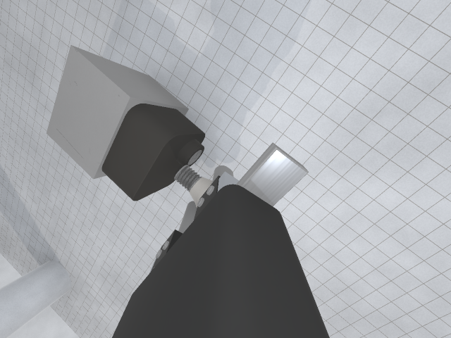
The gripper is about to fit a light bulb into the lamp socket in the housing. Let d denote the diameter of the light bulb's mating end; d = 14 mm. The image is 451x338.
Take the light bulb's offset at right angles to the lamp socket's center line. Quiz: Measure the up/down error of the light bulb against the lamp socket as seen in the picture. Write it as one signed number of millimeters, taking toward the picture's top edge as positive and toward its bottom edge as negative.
-14.1 mm
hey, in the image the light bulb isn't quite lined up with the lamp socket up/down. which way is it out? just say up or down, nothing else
down
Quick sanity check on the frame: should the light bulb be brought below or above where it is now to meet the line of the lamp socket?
Above
